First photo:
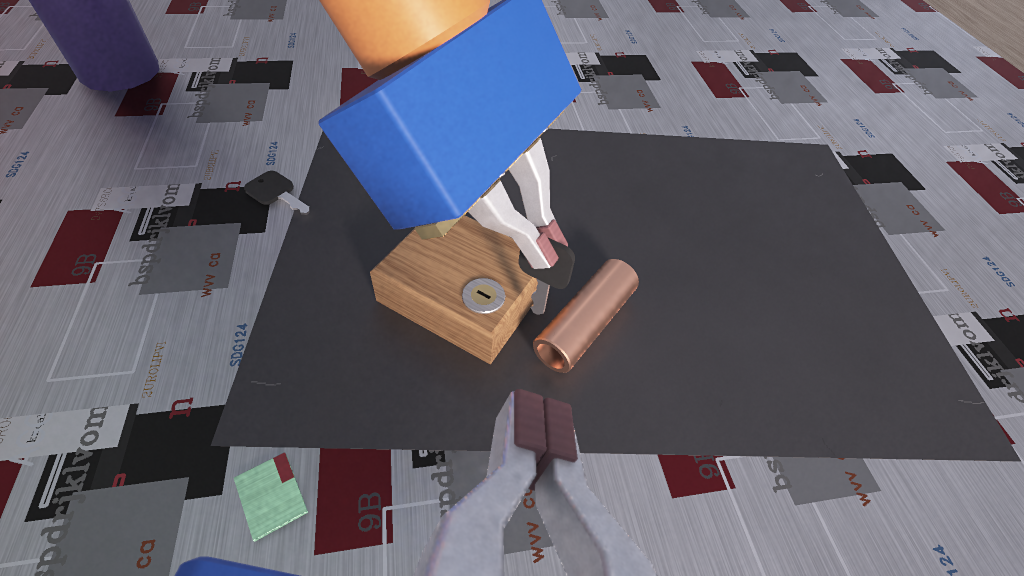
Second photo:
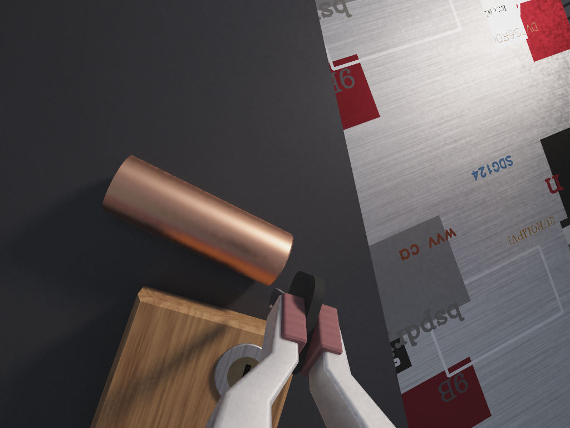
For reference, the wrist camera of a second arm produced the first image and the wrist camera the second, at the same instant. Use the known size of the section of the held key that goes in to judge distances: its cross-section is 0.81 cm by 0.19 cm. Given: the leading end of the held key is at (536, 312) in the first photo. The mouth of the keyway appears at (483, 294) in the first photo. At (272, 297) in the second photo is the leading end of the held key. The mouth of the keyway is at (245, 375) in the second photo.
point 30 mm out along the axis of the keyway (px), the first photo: (485, 258)
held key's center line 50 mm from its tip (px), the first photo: (548, 245)
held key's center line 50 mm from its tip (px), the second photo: (305, 326)
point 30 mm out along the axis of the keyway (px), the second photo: (259, 406)
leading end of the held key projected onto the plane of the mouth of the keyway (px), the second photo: (268, 295)
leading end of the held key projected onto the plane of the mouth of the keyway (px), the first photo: (534, 320)
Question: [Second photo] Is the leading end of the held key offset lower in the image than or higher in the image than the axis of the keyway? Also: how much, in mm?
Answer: higher, 30.4 mm
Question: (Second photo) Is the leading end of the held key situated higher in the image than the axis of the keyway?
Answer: yes
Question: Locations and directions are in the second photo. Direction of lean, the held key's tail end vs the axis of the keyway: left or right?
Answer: left
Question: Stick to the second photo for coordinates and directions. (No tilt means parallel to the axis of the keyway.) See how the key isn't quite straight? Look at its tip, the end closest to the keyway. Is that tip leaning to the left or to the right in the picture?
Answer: Right
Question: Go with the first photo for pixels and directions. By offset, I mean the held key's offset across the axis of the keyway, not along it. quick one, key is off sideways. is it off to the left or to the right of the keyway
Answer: to the right
